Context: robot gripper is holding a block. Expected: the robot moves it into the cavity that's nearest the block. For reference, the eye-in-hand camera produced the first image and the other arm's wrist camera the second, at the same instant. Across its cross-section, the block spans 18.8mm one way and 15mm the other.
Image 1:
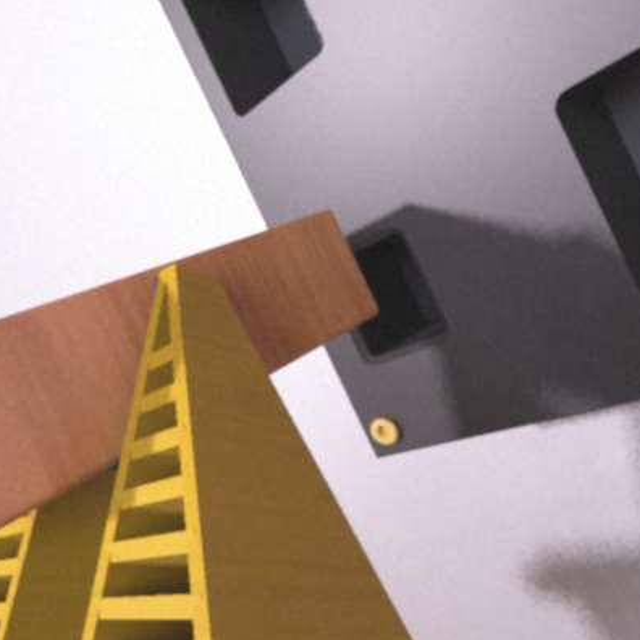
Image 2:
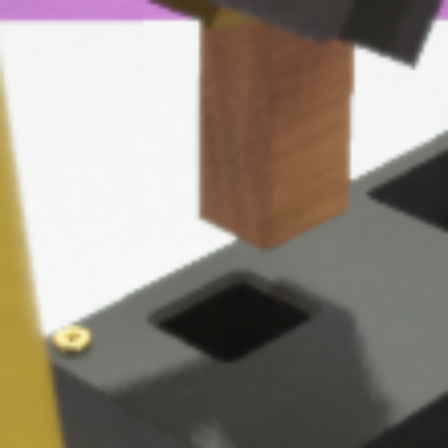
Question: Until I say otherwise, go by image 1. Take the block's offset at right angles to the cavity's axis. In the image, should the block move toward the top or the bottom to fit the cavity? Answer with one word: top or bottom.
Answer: bottom
